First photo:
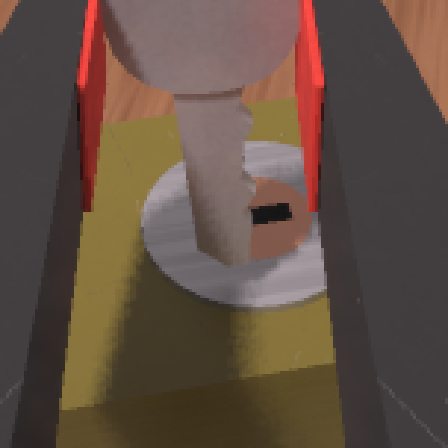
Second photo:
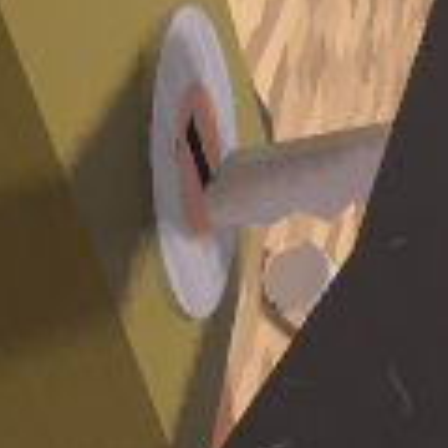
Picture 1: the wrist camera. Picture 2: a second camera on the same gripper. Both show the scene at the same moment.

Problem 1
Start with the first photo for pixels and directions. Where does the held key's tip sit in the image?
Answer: (237, 257)
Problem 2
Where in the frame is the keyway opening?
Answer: (254, 216)
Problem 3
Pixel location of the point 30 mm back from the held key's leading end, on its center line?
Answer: (206, 46)
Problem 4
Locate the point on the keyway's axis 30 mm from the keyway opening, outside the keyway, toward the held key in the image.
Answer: (251, 20)
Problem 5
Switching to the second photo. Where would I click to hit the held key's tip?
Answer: (209, 205)
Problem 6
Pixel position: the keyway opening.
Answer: (199, 158)
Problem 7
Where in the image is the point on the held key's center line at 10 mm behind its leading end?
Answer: (320, 185)
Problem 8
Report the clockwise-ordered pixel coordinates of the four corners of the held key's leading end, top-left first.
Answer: (208, 185), (216, 209), (211, 226), (203, 201)
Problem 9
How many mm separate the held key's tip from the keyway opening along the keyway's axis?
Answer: 4 mm
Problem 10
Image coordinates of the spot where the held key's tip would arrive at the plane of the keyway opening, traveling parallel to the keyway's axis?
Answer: (168, 209)
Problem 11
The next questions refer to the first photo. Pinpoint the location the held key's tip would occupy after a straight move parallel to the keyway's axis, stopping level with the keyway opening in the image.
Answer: (238, 281)
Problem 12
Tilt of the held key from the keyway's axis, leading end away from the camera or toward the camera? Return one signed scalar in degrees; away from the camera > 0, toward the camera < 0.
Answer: -1
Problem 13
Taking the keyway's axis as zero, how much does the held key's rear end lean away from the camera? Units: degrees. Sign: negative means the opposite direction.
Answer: +1
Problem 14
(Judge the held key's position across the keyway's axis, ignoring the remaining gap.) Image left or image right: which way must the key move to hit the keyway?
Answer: Image right
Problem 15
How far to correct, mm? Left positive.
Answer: -2 mm
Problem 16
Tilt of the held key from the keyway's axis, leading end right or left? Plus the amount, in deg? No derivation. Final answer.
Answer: Right, 5 degrees
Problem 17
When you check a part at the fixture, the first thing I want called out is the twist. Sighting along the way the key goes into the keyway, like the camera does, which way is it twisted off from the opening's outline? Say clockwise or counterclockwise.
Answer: clockwise
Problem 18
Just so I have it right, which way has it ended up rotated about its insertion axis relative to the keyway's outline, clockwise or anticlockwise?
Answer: Clockwise
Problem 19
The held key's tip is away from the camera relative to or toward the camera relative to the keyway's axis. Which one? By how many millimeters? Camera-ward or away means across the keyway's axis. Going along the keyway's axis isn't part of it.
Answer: Toward, 11 mm
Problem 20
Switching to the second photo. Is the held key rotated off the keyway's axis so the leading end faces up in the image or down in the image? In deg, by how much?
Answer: Down, 5 degrees
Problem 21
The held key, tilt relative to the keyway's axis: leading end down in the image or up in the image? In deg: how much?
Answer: Down, 5 degrees
